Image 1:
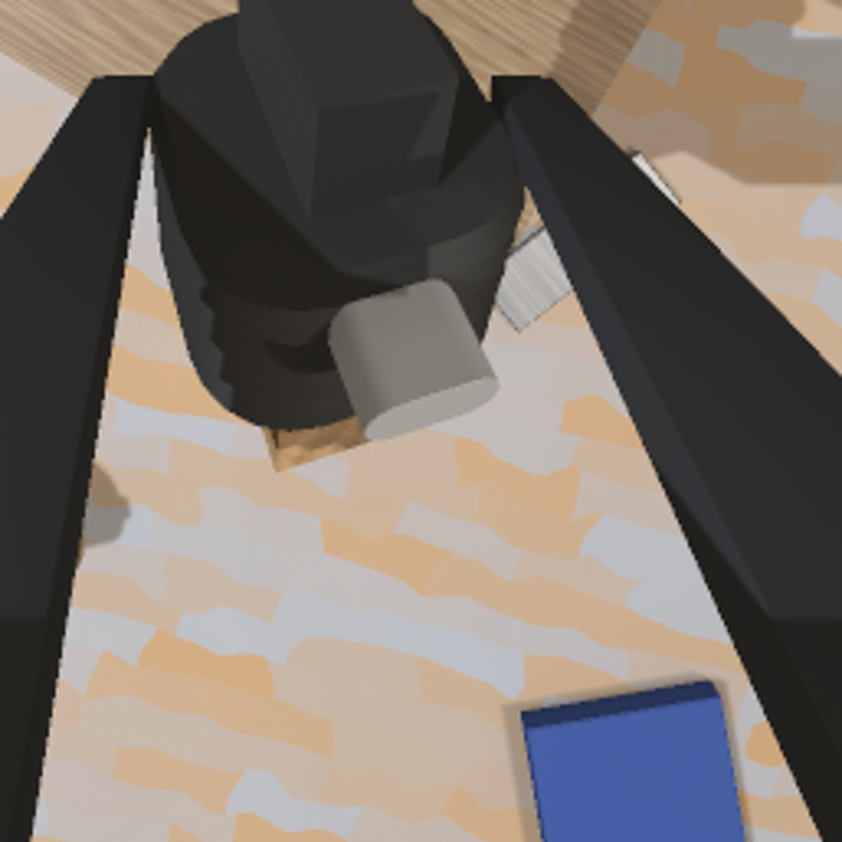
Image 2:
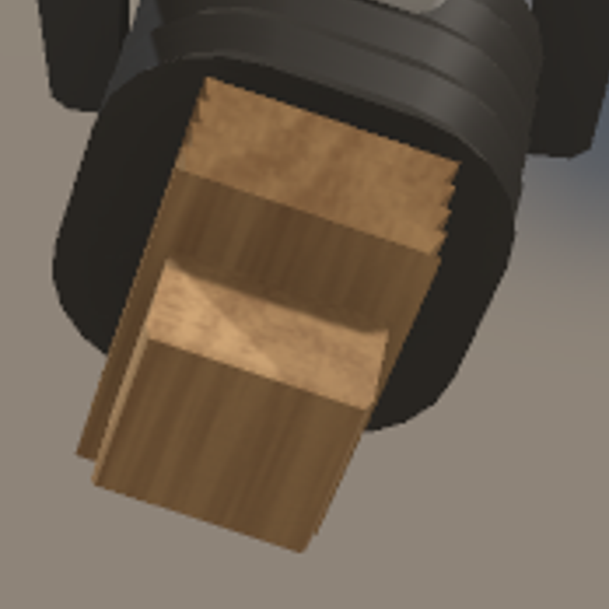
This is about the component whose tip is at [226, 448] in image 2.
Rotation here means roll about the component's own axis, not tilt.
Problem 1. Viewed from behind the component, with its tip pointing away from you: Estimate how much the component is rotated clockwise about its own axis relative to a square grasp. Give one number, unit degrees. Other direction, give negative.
-17
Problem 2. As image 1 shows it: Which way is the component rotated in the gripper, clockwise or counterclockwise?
counterclockwise
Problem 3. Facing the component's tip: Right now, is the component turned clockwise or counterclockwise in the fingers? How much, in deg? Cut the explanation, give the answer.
clockwise, 17°
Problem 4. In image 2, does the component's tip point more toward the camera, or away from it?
toward
